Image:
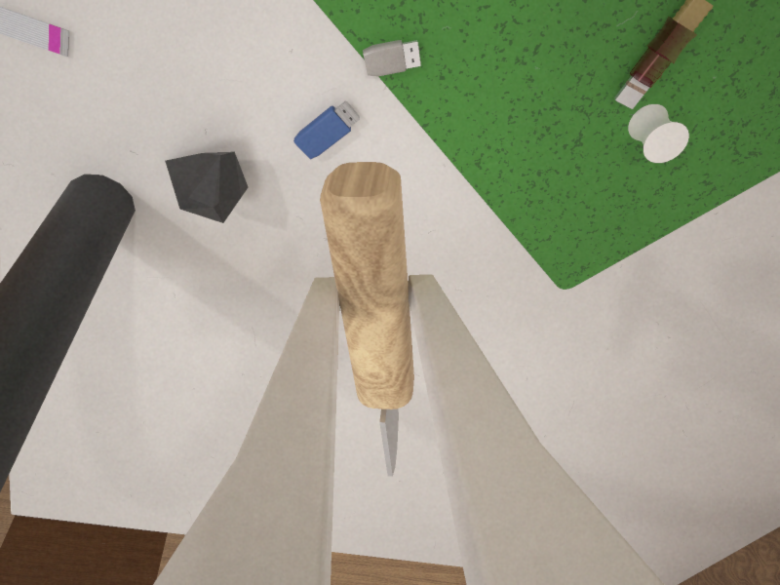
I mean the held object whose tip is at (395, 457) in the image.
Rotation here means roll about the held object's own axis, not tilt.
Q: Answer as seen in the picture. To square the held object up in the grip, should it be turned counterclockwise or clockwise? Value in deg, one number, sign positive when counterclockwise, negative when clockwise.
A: 9
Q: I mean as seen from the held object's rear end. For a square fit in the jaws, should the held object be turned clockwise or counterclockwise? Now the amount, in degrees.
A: 9° counterclockwise
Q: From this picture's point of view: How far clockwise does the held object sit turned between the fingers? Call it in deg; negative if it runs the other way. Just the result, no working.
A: 9
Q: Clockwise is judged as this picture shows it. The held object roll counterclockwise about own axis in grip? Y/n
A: no
